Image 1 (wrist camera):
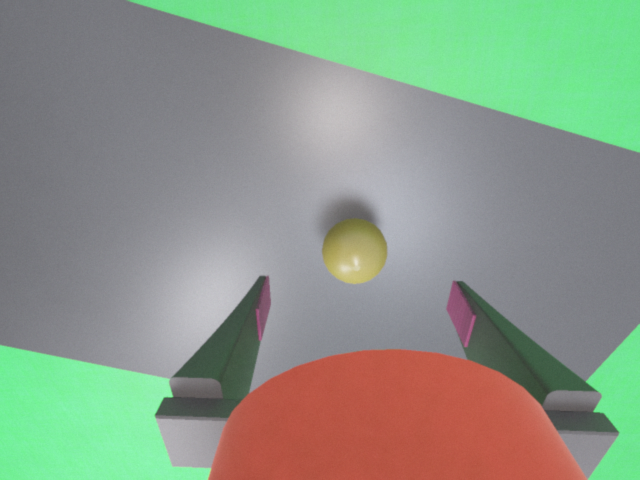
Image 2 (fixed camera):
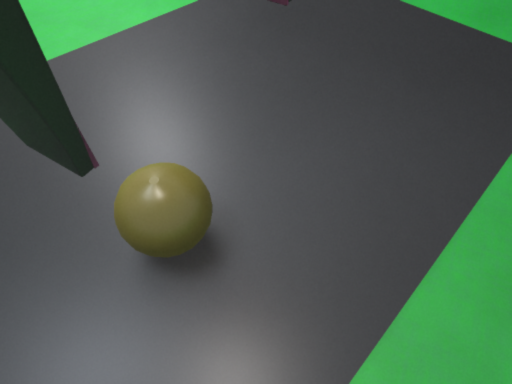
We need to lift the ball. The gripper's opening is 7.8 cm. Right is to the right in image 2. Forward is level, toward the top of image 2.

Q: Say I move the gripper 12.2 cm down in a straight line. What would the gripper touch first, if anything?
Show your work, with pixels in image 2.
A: Path of the gripper's tip: (191, 57) to (221, 257)
Height above the table: 11.1 cm to -1.1 cm
After 11.2 cm, a finger hits the table at (268, 203).
Answer: The table
